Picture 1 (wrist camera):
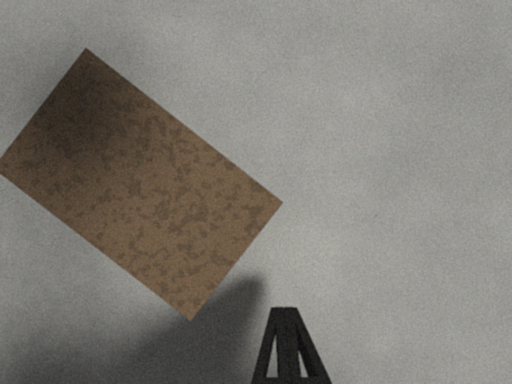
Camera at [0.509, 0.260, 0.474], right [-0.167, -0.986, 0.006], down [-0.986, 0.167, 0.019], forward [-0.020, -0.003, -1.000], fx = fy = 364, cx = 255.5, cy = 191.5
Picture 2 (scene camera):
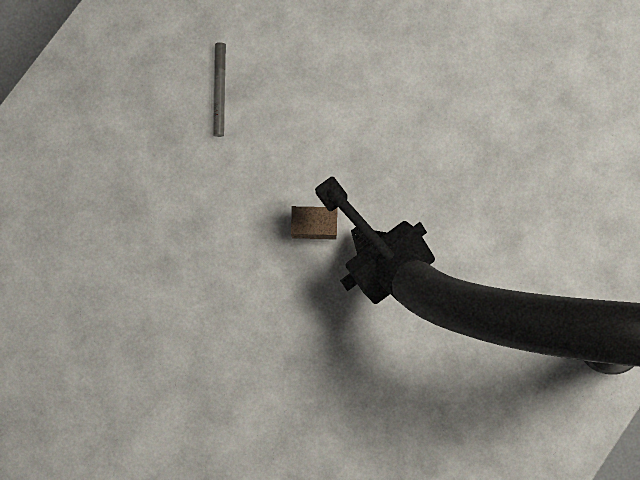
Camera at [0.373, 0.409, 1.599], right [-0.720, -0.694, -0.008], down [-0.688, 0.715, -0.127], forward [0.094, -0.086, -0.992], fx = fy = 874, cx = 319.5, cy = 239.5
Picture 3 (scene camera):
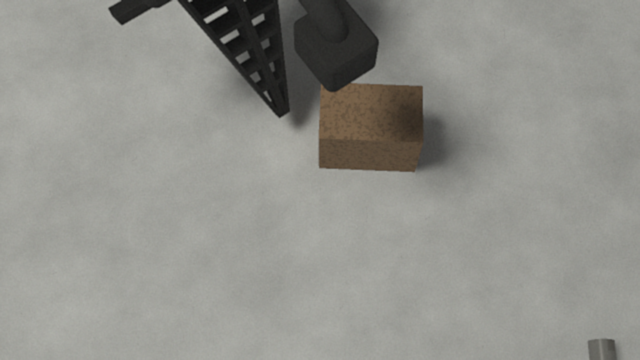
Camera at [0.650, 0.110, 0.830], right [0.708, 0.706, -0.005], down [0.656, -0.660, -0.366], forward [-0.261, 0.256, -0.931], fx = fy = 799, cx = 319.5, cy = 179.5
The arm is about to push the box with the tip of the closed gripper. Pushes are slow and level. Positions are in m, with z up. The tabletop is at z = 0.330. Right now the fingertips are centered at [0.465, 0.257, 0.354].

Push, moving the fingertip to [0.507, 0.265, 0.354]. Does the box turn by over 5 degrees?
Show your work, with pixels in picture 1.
The push goes from [283, 312] to [238, 193].
In picture 1, it goes mostly up.
The center of mass is at [162, 185].
The push's line passes right of the center of mass.
Pushing up, right of the center of mass, turns it counterclockwise.
Answer: Yes.
